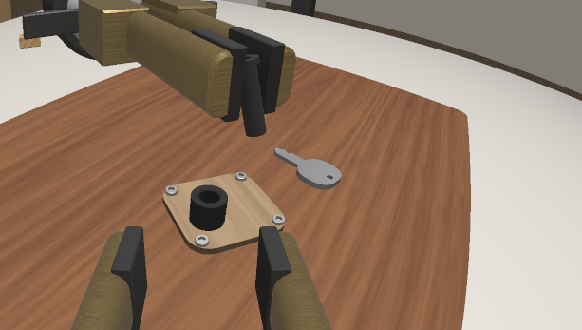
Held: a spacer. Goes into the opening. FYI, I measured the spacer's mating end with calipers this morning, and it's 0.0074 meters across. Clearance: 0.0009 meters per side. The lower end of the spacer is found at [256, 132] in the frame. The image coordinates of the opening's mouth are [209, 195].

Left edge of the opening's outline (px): [199, 194]
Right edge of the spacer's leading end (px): [266, 131]
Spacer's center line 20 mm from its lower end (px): [247, 78]
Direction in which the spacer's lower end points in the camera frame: [0.19, 0.90, 0.39]
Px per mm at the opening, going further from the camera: 1.4
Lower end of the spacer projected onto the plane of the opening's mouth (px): [240, 225]
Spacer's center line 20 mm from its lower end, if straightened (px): [264, 79]
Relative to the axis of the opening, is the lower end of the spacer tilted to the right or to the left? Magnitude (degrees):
Right, 16 degrees
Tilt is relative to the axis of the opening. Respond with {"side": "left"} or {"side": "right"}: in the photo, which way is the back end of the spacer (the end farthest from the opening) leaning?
{"side": "left"}
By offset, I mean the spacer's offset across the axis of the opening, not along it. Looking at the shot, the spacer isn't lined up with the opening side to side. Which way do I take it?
Left
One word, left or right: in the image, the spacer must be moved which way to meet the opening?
left
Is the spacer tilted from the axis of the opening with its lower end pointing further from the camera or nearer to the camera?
Nearer
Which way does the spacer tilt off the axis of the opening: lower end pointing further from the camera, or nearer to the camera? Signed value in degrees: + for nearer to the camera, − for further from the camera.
5
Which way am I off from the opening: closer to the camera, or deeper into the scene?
Closer to the camera.
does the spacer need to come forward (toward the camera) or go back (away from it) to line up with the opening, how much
back, 17.3 mm
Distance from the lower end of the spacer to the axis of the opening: 22.8 mm
